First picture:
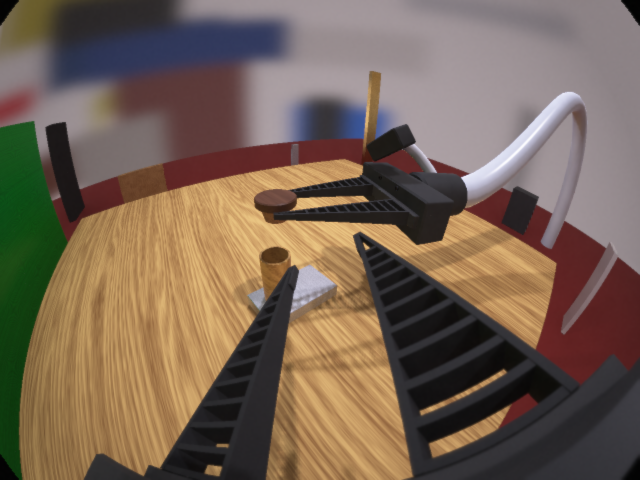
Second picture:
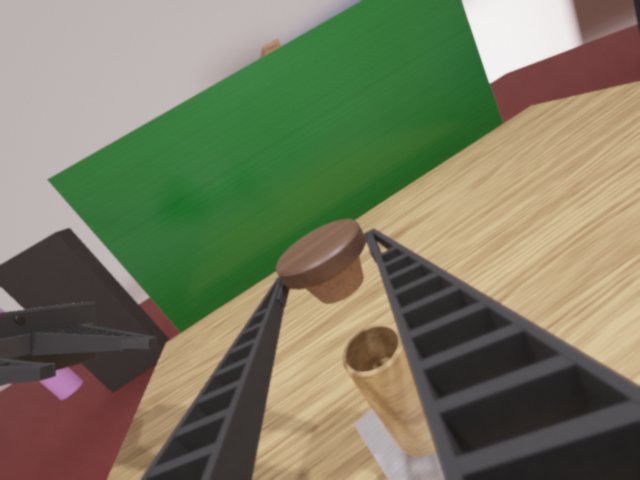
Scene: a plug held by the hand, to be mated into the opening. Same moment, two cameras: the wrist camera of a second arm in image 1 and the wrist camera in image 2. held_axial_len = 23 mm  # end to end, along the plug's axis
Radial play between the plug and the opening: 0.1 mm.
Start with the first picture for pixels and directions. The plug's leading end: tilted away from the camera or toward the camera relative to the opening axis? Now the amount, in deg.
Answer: 0.3° toward
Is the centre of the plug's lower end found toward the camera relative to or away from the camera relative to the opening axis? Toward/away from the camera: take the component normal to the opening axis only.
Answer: Away
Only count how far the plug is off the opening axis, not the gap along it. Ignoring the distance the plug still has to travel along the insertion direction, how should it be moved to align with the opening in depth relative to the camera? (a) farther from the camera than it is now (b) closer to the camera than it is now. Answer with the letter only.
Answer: b
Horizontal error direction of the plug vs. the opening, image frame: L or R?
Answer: R
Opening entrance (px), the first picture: [274, 254]
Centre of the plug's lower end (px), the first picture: [276, 218]
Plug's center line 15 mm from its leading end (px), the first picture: [275, 204]
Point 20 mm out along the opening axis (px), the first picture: [273, 238]
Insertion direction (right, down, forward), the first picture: [-0.04, 0.84, 0.54]
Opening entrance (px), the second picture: [371, 347]
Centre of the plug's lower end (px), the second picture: [341, 286]
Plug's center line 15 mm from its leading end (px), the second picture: [324, 259]
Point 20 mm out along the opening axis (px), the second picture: [352, 317]
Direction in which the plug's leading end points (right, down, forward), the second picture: [0.49, 0.82, 0.31]
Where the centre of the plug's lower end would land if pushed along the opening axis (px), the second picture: [380, 350]
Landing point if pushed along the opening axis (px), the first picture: [278, 252]
